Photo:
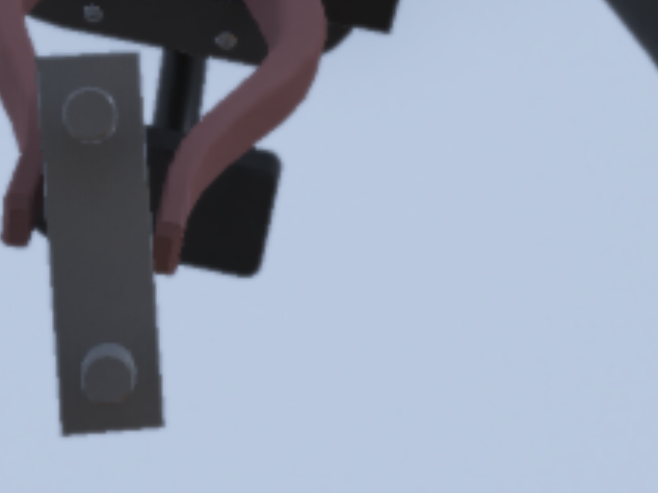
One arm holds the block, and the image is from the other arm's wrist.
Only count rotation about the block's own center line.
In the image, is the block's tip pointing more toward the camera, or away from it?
toward
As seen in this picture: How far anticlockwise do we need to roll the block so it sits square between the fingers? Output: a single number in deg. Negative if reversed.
-15
